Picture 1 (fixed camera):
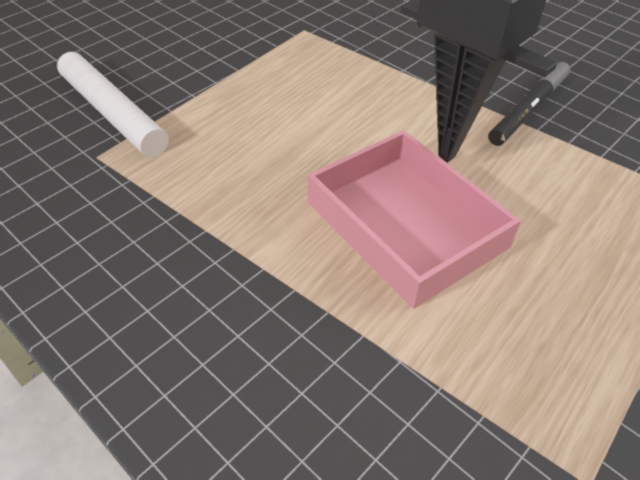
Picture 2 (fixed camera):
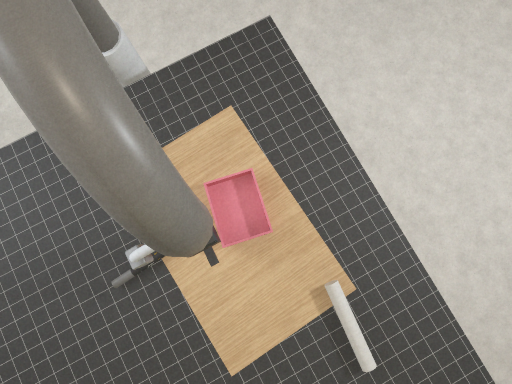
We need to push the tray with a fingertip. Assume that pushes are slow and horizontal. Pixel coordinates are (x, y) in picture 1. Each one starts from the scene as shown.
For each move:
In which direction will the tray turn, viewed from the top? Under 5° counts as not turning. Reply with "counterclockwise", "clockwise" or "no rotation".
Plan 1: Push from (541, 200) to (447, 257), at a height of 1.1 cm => clockwise
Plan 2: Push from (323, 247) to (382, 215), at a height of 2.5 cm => no rotation
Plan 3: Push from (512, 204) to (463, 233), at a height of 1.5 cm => clockwise
